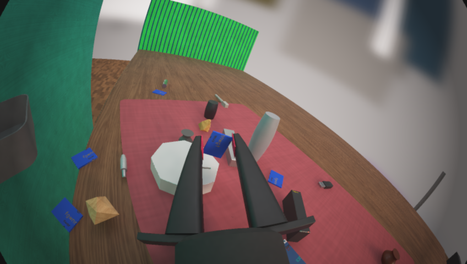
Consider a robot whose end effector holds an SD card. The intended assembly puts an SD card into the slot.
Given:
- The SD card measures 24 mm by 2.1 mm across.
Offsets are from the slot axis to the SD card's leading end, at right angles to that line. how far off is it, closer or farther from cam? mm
farther, 7.4 mm

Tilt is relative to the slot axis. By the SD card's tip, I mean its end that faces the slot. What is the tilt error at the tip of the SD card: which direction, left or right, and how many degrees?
Left, 9°

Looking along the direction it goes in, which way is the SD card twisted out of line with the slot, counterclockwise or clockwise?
It's twisted 7° clockwise out of line.

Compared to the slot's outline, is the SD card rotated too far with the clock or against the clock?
with

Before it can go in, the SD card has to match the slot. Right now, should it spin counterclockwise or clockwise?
counterclockwise

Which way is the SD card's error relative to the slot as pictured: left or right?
Right
